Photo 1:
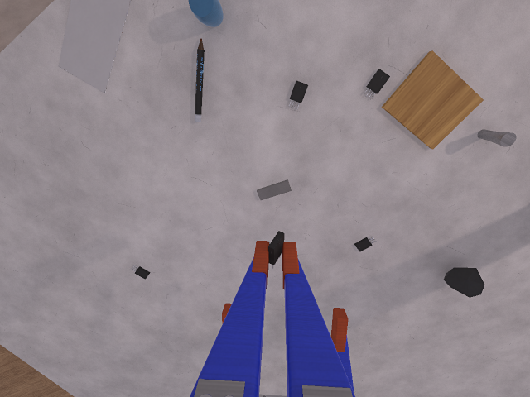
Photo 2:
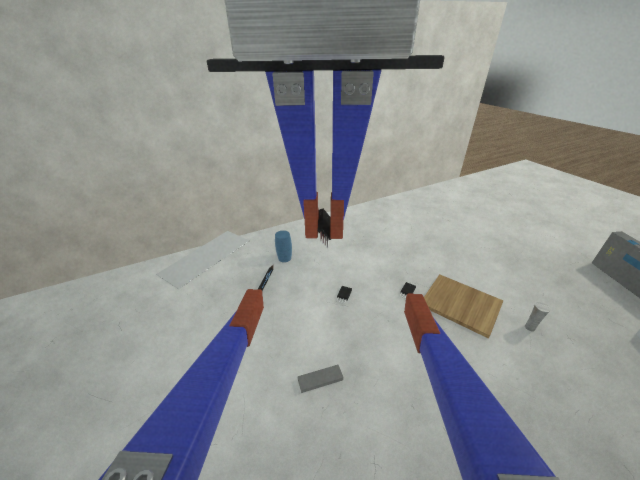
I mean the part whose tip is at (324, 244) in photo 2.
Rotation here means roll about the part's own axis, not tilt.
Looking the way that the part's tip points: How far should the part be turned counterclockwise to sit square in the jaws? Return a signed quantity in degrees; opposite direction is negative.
27

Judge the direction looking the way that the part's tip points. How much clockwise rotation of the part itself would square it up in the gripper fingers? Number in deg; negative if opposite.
-27

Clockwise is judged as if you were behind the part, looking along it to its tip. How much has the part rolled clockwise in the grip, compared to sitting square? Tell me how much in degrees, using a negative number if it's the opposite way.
27

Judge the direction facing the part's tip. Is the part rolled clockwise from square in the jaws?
No
